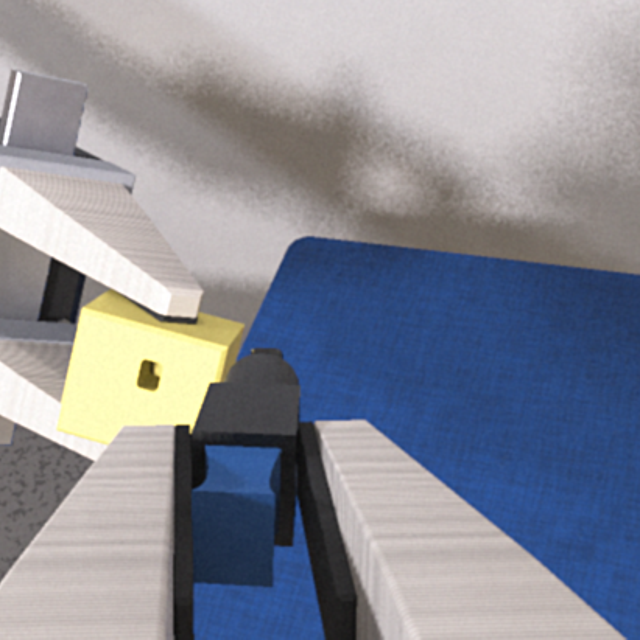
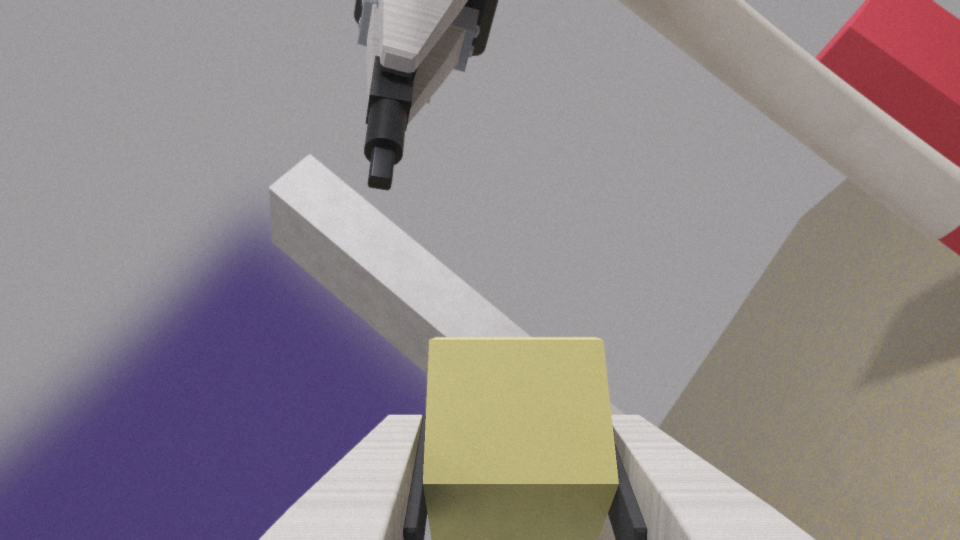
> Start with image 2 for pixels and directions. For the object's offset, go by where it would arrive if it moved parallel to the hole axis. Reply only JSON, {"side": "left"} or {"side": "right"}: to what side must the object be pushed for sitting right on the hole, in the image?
{"side": "right"}
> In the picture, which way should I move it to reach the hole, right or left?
right
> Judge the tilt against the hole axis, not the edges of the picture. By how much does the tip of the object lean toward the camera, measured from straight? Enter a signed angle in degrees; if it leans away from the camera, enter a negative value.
5°
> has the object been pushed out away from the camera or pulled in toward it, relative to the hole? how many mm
pushed out away from the camera, 28.8 mm
